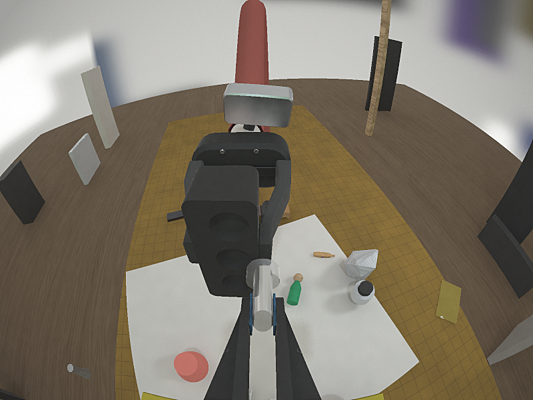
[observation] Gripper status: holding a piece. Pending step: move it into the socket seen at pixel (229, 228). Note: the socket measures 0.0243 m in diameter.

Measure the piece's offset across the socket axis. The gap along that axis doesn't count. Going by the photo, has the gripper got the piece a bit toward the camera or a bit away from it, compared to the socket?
A bit away from the camera, 30.8 mm.
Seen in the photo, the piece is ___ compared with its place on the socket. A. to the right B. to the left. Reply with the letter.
A
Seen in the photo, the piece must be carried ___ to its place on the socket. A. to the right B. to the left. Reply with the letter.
B
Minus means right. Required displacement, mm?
22.3 mm
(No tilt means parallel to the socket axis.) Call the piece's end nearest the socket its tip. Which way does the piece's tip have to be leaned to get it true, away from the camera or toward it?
Toward
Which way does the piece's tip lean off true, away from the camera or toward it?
Away
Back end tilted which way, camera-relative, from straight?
Toward the camera.
